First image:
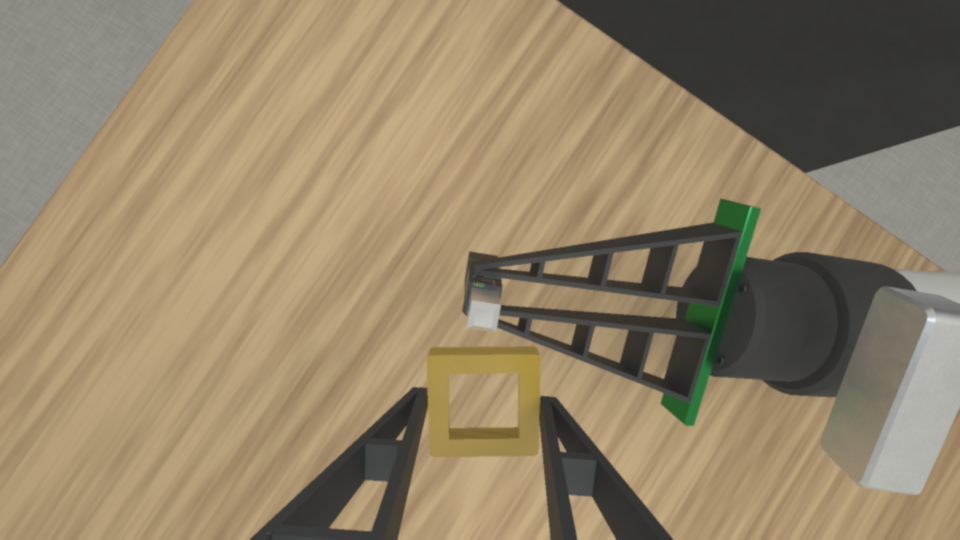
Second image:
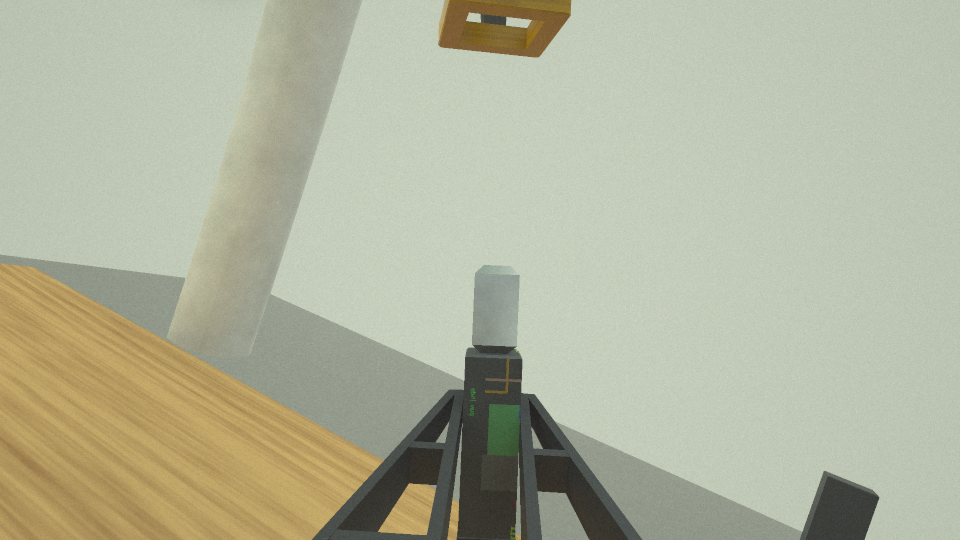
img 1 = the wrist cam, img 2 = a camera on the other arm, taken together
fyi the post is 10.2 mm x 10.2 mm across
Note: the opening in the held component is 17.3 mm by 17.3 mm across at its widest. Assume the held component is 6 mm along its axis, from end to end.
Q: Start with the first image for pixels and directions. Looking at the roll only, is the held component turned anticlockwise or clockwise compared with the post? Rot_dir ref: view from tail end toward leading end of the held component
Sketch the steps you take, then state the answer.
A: Across its leading end, its midline runs from [429, 397] to [537, 395]
Matched to the post, that would run from [430, 388] to [536, 404]
So it's rolled about 10° anticlockwise
Answer: anticlockwise

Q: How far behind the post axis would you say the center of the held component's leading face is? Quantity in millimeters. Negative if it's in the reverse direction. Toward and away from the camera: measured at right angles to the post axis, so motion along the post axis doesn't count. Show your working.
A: The first image: leading end at [483, 396], post at [484, 318]
The second image: leading end at [499, 32], post at [497, 265]
Let g be the gap along the axis, d the offset away from the first image's camera, and s the offset to the right in the first image
s ≈ -1.2 mm
In the first image it looks 19.6 mm out along the axis: 0.33 g + 0.95 d + 0.01 s = 19.6
In the second image it looks 55.5 mm out along the axis: 1.0 g + 0.01 s = 55.5
Solving: g = 55.5 mm, d = 1.4 mm
Answer: 1.4

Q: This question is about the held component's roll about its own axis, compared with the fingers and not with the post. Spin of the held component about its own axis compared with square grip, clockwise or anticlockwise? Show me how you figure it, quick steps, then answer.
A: Across its leading end, its midline runs from [429, 397] to [537, 395]
Square in the fingers, that would run from [429, 393] to [537, 399]
So it's rolled about 4° anticlockwise
Answer: anticlockwise

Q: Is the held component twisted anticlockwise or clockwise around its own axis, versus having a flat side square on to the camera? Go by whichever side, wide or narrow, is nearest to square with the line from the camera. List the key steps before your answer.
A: Across its leading end, its midline runs from [429, 397] to [537, 395]
Square to the camera, that would run from [429, 398] to [537, 394]
So it's rolled about 2° clockwise
Answer: clockwise

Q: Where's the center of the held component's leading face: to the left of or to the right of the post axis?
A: left

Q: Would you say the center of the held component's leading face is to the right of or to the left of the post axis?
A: left
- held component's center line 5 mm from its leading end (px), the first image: [483, 405]
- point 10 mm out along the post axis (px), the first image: [484, 328]
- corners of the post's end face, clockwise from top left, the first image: [476, 308], [494, 311], [491, 328], [473, 325]
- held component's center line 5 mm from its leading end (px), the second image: [500, 11]
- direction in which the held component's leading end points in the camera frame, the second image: [-0.04, 1.00, 0.00]
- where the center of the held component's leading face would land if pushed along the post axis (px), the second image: [489, 265]
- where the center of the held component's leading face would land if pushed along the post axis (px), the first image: [480, 322]
